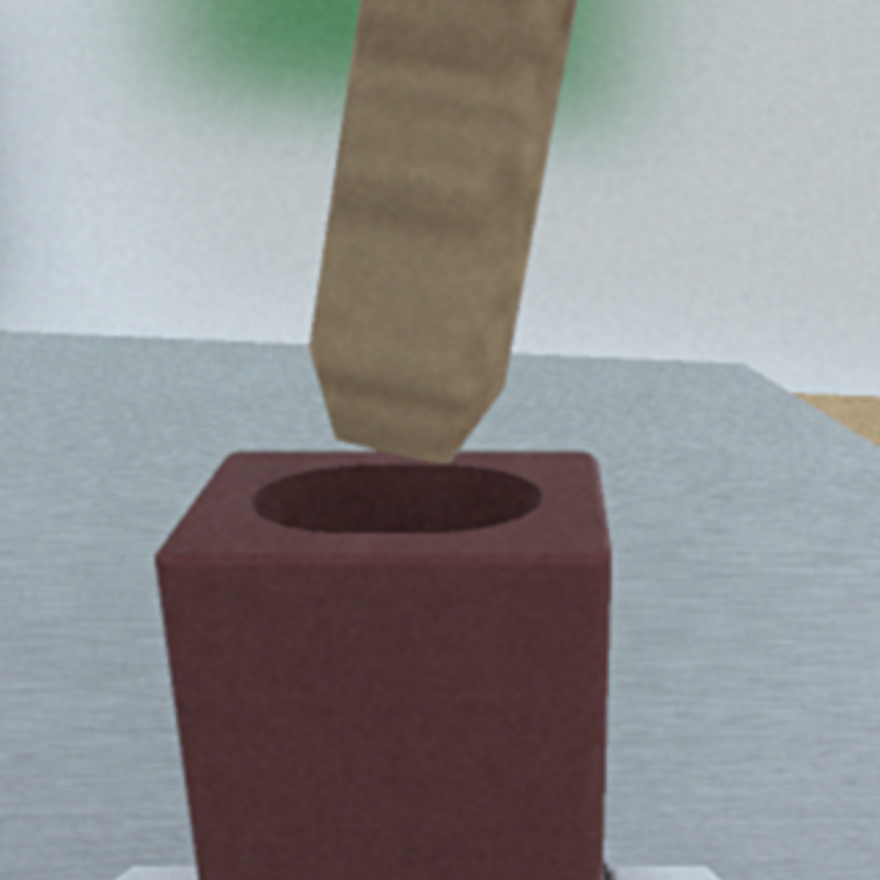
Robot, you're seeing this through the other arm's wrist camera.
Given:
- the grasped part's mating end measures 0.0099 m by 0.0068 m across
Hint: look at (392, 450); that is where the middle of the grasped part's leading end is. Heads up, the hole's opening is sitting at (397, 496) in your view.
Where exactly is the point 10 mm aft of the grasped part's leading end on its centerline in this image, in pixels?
(428, 238)
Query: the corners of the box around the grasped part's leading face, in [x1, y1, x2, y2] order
[334, 437, 450, 462]
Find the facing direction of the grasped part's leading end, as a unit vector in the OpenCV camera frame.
[-0.20, 0.94, 0.27]
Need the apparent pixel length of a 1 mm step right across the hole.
18.9
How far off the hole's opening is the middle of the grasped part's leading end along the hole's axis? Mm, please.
3.5 mm
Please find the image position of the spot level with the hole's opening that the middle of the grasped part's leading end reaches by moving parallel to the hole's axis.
(395, 518)
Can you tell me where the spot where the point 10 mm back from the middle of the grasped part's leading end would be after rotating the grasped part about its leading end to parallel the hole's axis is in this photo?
(381, 234)
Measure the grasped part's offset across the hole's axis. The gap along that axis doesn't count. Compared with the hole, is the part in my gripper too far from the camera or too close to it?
It's too close to the camera.
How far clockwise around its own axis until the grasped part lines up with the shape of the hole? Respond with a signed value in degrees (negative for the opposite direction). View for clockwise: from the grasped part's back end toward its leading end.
-20
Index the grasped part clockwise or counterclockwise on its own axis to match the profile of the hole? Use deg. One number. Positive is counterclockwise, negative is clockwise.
20
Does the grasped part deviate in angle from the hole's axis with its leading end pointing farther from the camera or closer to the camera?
Closer
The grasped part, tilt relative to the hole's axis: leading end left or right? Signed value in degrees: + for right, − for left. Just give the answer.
-13
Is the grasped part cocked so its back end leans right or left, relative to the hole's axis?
Right
